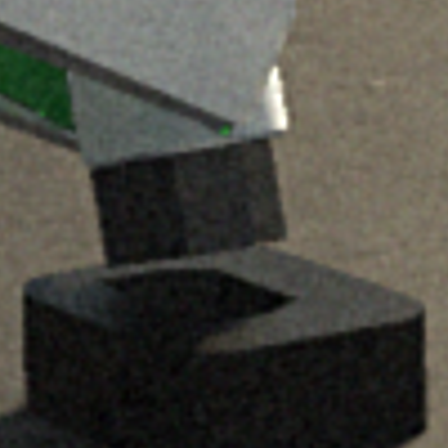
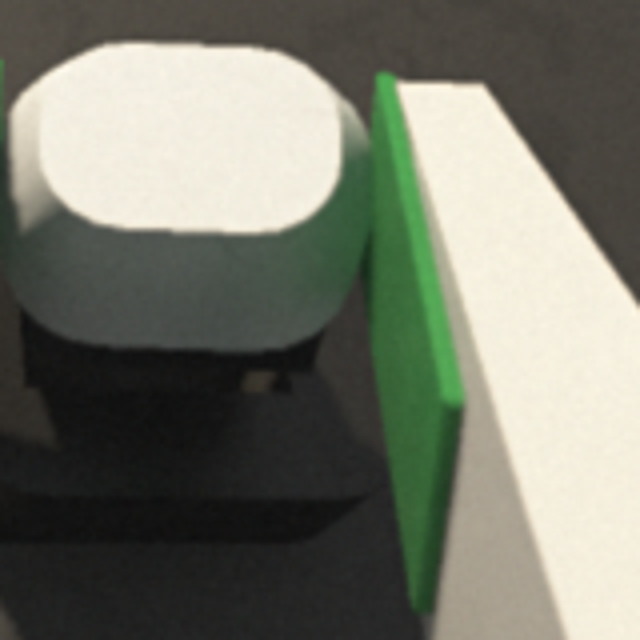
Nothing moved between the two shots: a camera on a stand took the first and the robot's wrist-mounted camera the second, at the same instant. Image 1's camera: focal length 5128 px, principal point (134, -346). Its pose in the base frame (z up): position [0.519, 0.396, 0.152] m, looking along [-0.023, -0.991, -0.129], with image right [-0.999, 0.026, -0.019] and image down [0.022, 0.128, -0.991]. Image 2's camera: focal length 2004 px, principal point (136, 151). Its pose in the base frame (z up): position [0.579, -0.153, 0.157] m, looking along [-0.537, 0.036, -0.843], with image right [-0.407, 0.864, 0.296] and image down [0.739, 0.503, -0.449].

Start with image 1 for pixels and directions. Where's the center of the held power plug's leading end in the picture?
(202, 253)
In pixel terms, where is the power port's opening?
(203, 292)
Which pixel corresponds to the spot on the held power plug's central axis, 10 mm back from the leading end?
(186, 160)
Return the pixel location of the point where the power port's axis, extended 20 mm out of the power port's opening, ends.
(200, 109)
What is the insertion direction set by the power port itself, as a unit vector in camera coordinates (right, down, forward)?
[0.02, 0.99, 0.13]
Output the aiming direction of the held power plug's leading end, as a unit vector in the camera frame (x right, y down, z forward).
[0.17, 0.98, -0.10]
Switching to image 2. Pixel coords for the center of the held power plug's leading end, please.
(172, 292)
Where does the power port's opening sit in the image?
(153, 311)
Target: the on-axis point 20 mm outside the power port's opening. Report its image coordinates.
(236, 207)
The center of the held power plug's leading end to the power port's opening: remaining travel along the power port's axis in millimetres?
4.4 mm
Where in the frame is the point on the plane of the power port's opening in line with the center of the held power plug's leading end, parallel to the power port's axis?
(156, 313)
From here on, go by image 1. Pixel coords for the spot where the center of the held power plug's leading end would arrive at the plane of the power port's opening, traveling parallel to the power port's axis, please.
(203, 293)
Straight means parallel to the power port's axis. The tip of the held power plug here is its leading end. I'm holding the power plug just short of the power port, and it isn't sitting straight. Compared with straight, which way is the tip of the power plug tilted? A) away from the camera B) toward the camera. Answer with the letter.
B
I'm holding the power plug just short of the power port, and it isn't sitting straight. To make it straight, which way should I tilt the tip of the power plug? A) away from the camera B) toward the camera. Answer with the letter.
A
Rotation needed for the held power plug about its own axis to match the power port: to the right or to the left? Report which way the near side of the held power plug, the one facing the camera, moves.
right
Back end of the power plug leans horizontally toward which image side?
Left
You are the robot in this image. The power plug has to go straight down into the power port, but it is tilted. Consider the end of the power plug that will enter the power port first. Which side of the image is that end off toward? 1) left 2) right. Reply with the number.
2
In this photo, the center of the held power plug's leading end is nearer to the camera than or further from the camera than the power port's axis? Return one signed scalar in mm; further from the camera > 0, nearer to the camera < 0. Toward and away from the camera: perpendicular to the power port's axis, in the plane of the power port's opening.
-0.2
